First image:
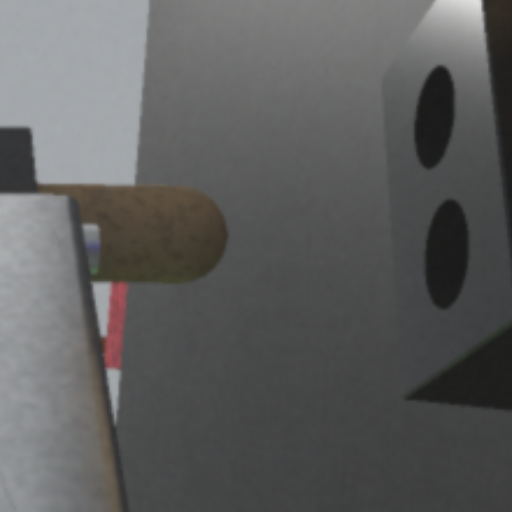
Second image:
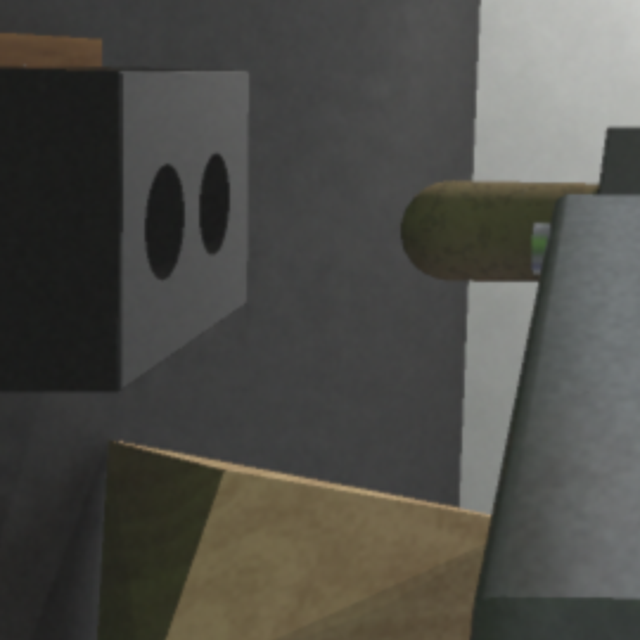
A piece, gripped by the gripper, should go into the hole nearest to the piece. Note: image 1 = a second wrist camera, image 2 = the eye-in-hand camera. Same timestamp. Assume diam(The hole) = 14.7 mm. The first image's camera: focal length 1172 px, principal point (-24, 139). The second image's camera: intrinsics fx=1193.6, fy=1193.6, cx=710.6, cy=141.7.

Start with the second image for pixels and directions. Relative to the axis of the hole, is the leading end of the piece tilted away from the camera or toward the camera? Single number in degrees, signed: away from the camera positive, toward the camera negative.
5
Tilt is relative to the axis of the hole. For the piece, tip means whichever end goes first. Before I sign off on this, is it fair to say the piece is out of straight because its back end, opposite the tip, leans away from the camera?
No
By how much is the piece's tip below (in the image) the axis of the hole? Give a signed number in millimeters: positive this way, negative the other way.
0.5
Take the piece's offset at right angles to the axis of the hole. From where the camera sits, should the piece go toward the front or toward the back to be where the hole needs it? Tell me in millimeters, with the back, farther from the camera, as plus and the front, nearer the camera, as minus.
+0.8 mm
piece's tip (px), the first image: (225, 235)
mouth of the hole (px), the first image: (445, 253)
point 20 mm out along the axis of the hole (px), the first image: (295, 238)
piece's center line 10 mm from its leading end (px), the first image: (150, 233)
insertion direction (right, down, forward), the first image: [0.99, 0.10, -0.01]
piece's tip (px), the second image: (402, 229)
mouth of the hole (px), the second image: (165, 221)
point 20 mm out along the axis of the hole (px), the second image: (328, 224)
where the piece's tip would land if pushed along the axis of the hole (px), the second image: (163, 226)
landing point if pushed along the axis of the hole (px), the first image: (447, 258)
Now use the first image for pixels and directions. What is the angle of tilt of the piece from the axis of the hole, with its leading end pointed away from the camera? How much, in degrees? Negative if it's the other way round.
2
